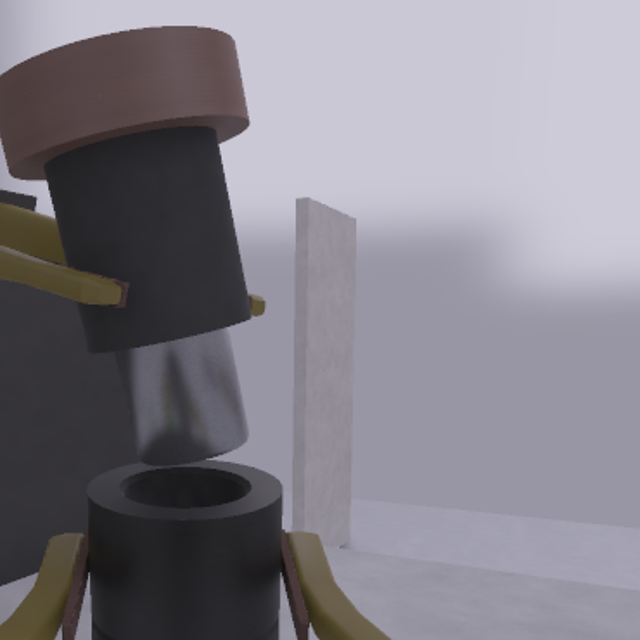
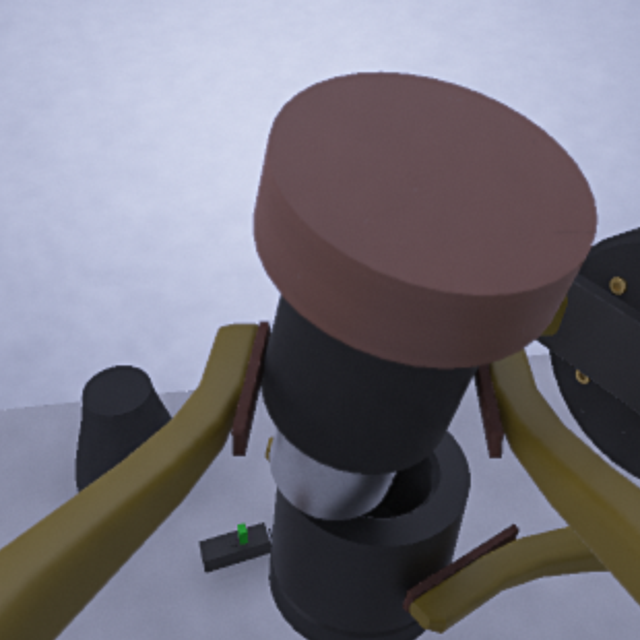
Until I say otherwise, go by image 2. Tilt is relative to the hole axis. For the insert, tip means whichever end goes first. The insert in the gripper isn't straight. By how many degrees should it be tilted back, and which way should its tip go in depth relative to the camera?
9°, tip toward the camera
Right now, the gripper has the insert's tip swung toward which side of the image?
Left
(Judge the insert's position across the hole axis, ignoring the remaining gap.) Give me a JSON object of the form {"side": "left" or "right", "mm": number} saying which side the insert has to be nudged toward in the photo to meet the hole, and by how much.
{"side": "right", "mm": 7.9}
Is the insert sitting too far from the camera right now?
No
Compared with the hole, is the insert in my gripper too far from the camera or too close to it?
It's too close to the camera.
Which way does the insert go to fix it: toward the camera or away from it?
Away from the camera, 5.6 mm.
